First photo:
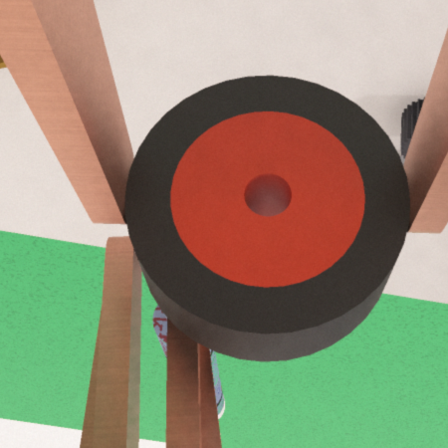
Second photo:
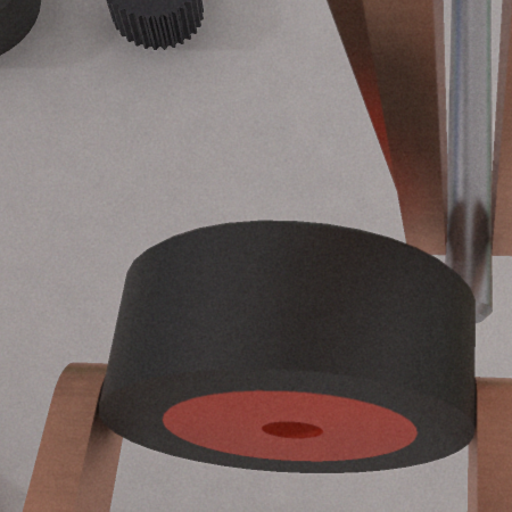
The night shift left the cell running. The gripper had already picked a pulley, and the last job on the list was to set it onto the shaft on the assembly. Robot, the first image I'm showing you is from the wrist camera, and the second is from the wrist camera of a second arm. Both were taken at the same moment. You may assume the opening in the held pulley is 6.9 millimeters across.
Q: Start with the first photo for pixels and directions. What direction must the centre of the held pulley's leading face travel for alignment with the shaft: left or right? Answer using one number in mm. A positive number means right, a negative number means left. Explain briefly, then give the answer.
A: Leading end at [266, 237], shaft at [146, 203]
Gap along the axis ≈ 0.8 mm
Pushed straight on, it lands at [266, 239]
Its miss has a component of 113.8 px right
Scale that way ≈ 6.04 px/mm
Offset = 113.8 / 6.04 = 18.8 mm
So: -18.8
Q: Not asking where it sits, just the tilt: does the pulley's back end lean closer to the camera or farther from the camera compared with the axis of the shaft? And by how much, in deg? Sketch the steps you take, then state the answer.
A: If it were straight, the pulley would be seen about 22° from end-on
It's seen about 22° from end-on
Its back end leans 22 - 22 = 0°
So: 0°
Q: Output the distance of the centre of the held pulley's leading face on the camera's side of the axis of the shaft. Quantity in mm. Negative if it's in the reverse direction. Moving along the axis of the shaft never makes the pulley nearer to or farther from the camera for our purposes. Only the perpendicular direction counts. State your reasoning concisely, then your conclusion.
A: The first photo: leading end at [266, 237], shaft at [146, 203]
The second photo: leading end at [306, 298], shaft at [468, 318]
Let g be the gap along the axis, d the offset away from the first photo's camera, and s the offset to the right in the first photo
s ≈ 18.8 mm
In the first photo it looks -10.9 mm out along the axis: 0.44 g + 0.89 d - 0.14 s = -10.9
In the second photo it looks -2.2 mm out along the axis: 0.92 g + 0.38 d + 0.04 s = -2.2
Solving: g = 0.8 mm, d = -9.7 mm
So: 9.7
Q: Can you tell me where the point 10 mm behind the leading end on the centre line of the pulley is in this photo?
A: [267, 212]
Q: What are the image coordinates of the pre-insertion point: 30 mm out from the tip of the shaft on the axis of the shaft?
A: [118, 108]
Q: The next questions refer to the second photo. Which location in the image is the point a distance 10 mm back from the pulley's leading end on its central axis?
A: [298, 377]
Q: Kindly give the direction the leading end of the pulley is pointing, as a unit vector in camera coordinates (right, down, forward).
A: [0.00, -0.88, 0.48]
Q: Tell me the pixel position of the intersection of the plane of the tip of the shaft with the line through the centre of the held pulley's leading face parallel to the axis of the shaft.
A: [306, 292]
